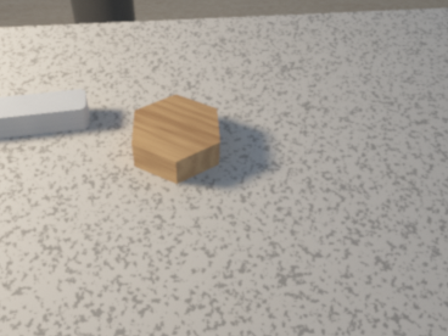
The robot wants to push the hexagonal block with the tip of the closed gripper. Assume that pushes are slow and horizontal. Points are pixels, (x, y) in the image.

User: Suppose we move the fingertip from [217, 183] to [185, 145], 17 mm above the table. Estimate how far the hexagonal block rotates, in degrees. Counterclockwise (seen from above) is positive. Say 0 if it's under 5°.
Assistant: 0
